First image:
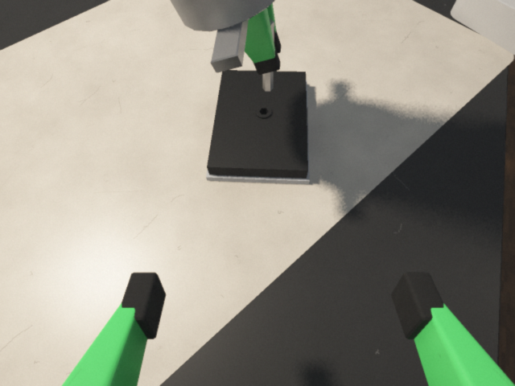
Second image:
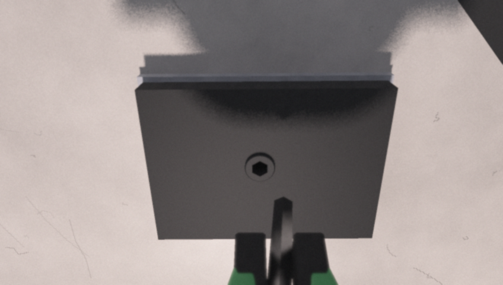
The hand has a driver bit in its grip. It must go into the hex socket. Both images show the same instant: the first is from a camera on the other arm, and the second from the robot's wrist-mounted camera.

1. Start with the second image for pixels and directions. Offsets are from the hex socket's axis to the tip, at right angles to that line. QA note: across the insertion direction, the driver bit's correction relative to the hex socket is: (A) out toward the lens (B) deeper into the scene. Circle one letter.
B

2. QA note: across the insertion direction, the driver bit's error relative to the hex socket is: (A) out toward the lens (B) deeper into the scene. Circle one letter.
A

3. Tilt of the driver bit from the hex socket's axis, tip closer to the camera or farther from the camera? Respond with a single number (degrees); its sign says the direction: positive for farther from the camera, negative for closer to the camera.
0

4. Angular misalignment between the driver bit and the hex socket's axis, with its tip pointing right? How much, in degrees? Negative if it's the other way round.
6

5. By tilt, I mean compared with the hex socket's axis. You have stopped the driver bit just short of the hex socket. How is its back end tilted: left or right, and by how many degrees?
Left, 6°
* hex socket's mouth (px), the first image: (263, 111)
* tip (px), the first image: (267, 88)
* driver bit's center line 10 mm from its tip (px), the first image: (267, 75)
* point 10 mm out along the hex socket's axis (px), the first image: (263, 101)
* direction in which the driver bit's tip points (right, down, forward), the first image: [0.03, 0.56, 0.83]
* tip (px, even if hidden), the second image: (283, 204)
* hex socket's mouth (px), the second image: (259, 168)
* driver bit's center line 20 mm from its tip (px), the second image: (281, 247)
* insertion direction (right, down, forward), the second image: [0.00, -0.42, 0.91]
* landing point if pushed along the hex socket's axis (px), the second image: (277, 161)
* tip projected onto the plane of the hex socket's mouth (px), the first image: (267, 118)
